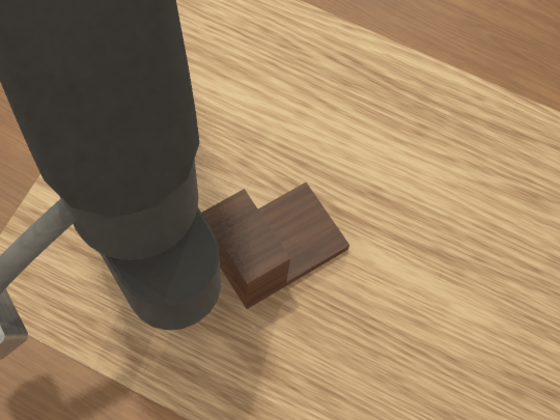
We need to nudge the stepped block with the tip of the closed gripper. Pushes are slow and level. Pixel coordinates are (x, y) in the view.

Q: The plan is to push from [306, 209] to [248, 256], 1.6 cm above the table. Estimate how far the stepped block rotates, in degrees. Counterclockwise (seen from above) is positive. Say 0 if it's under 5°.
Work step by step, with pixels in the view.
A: In the view, it goes mostly left.
The center of mass is at [256, 246]. Projected to the push's height, it's at [256, 251].
The push's line passes through the center of mass.
Pushing left, through the center of mass, slides it with almost no turn.
Answer: 0
